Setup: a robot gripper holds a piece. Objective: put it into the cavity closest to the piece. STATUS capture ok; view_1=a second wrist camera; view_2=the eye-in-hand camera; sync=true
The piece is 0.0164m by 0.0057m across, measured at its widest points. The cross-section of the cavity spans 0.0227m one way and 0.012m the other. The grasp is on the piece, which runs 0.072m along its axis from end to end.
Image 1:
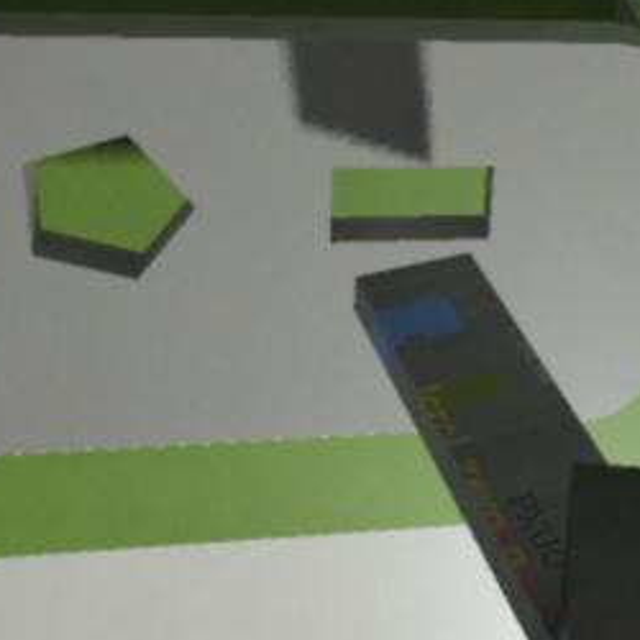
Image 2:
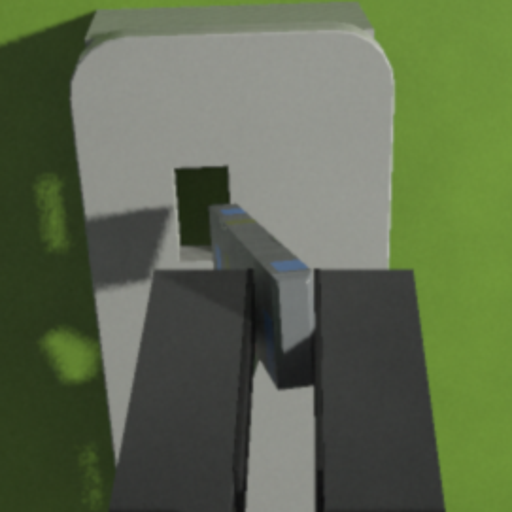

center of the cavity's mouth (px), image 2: (203, 214)
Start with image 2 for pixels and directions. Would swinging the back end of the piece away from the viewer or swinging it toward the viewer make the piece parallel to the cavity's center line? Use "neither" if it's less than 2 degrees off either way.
away
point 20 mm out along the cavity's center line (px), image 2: (203, 258)
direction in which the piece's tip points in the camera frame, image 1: [-0.46, -0.54, 0.70]
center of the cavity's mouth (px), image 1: (412, 204)
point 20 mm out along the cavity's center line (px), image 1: (424, 281)
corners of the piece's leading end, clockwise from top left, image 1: (359, 276), (461, 254), (458, 276), (358, 298)
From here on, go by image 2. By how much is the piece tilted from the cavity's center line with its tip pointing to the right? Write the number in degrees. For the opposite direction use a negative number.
-7
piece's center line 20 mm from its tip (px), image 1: (468, 375)
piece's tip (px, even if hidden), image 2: (224, 243)
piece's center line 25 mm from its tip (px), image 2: (243, 266)
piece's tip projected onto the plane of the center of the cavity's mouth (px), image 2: (223, 218)
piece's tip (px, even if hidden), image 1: (410, 276)
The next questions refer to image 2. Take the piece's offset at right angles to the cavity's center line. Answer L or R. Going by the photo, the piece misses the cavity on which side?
R
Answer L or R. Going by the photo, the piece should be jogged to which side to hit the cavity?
L
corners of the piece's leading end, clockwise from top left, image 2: (212, 209), (231, 207), (236, 276), (218, 278)
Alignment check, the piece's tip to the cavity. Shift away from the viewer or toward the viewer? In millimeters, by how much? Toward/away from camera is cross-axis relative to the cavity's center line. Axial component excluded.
0.8 mm toward
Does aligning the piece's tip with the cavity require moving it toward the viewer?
yes
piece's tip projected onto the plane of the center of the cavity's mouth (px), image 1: (404, 231)
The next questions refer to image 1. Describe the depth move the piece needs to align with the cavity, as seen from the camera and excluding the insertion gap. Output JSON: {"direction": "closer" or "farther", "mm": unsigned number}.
{"direction": "closer", "mm": 4.2}
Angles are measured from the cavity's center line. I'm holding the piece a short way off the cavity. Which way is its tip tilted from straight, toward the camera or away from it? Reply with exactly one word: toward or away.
toward
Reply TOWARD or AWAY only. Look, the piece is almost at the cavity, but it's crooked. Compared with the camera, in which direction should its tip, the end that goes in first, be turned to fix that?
AWAY
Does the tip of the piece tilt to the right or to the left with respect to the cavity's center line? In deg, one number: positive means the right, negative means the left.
-16
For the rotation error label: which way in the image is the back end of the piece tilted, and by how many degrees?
Right, 16°
